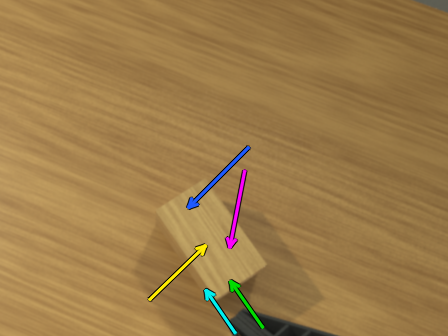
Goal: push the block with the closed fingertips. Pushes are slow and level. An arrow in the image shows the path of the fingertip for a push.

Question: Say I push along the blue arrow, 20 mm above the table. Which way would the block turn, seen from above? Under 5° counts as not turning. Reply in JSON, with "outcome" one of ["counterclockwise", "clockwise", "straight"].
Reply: {"outcome": "counterclockwise"}
